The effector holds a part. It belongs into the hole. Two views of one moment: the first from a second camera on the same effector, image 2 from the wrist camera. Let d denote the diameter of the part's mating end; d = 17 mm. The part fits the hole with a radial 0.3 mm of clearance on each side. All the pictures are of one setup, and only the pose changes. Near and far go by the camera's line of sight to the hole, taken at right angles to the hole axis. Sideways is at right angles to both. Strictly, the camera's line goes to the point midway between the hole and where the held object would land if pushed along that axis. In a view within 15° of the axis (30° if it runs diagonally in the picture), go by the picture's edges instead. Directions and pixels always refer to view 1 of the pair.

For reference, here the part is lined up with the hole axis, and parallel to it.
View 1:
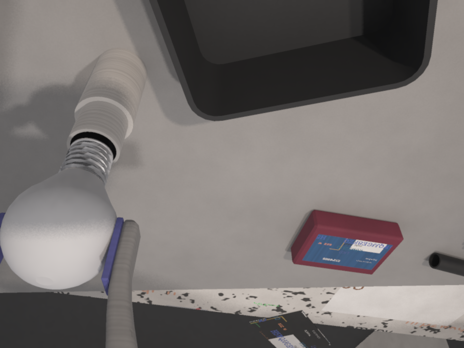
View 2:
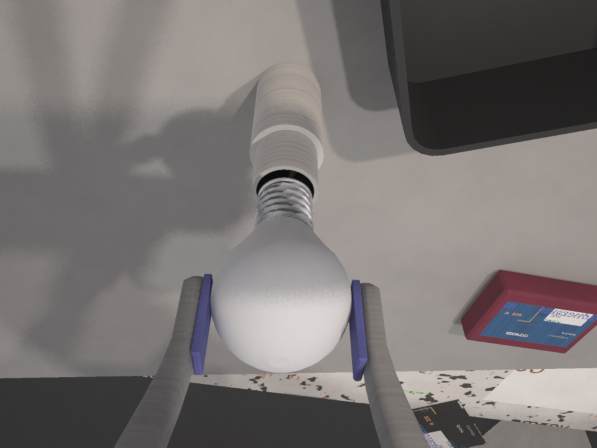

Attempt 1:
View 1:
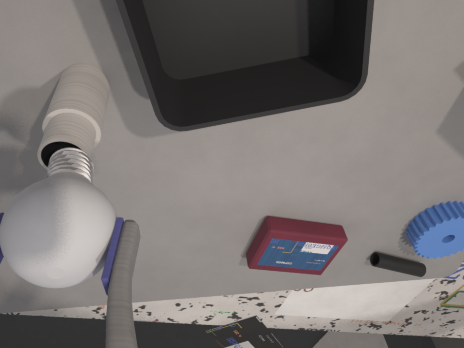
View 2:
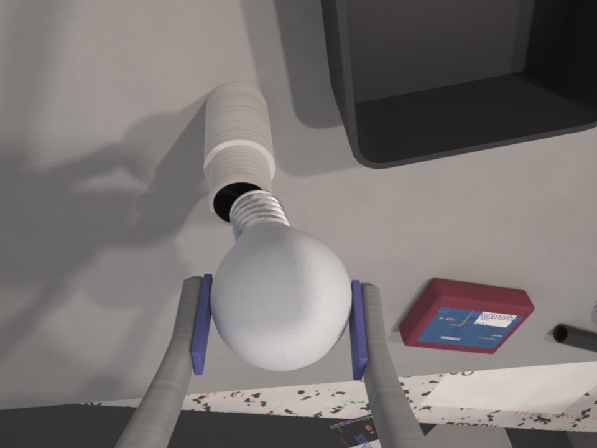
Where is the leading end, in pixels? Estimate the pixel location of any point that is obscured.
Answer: (71, 164)
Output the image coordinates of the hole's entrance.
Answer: (64, 158)
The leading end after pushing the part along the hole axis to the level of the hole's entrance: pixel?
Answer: (74, 154)
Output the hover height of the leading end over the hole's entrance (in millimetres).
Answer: 6

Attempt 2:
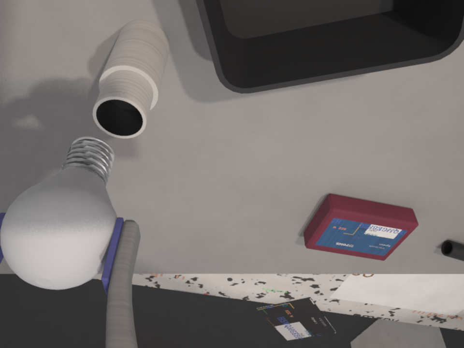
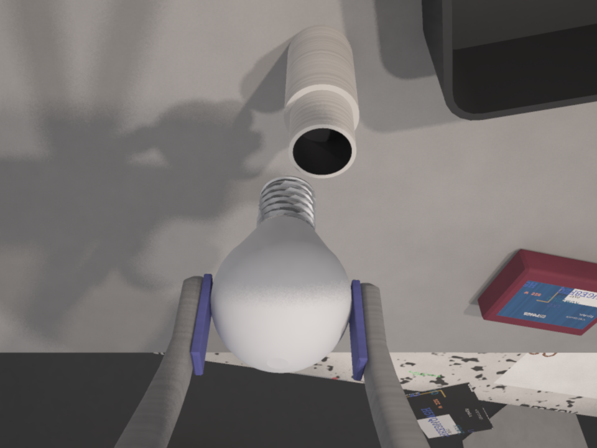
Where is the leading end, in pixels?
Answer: (93, 151)
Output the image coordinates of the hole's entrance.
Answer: (119, 118)
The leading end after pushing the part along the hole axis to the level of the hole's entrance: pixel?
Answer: (99, 136)
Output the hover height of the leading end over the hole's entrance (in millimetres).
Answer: 9

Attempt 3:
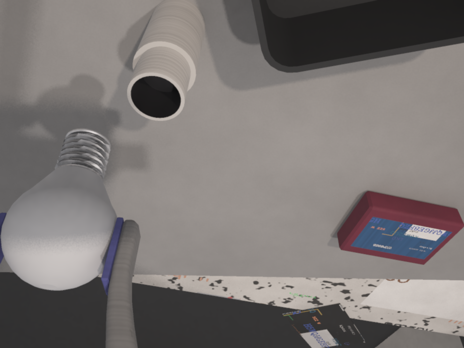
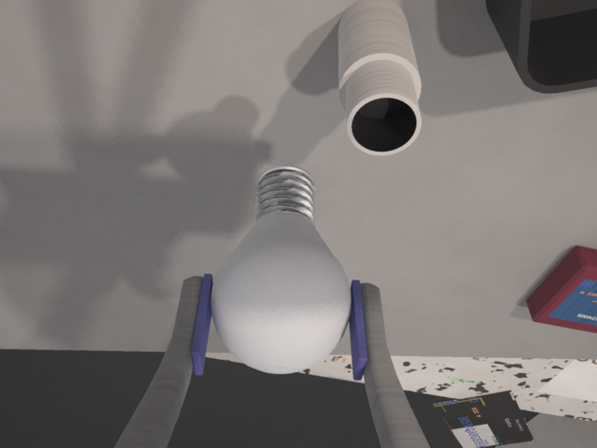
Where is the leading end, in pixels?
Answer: (88, 141)
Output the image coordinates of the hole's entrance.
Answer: (155, 97)
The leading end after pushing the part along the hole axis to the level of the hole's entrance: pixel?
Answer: (92, 132)
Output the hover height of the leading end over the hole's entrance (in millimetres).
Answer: 5

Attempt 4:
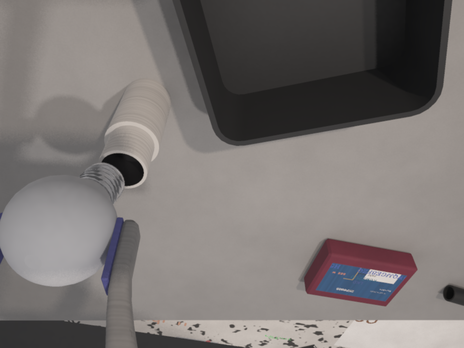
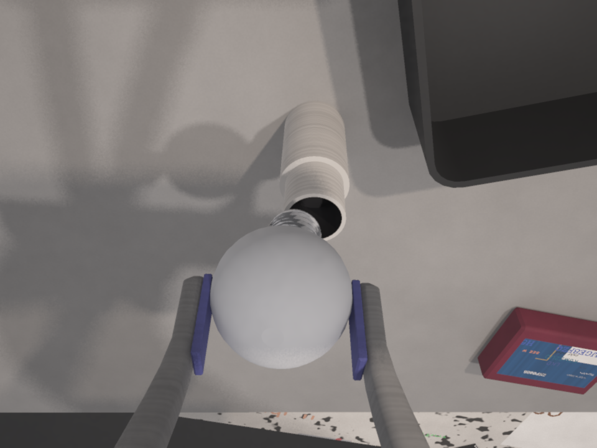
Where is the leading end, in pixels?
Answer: (105, 180)
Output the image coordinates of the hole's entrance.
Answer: (122, 170)
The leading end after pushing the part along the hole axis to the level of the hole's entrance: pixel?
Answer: (108, 172)
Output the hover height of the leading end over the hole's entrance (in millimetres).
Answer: 5

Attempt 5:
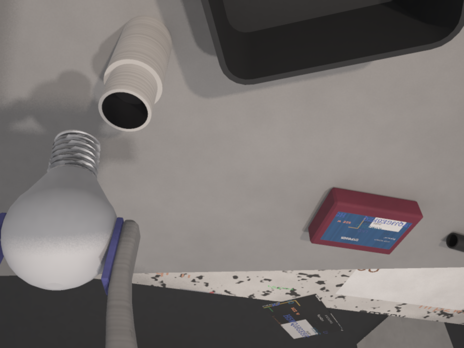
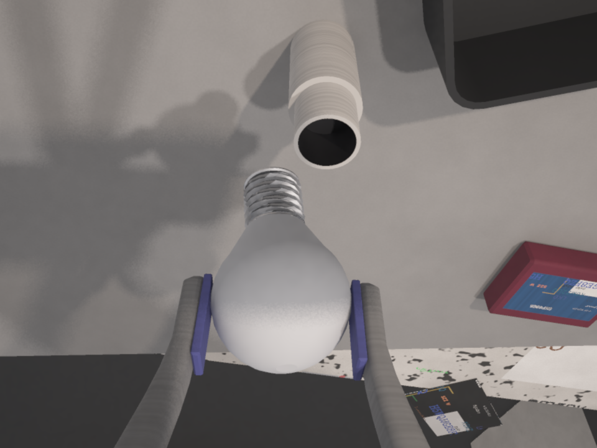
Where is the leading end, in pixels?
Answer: (77, 143)
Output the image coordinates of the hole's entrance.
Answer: (125, 111)
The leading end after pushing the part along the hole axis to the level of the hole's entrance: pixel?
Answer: (86, 122)
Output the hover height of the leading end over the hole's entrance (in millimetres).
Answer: 13
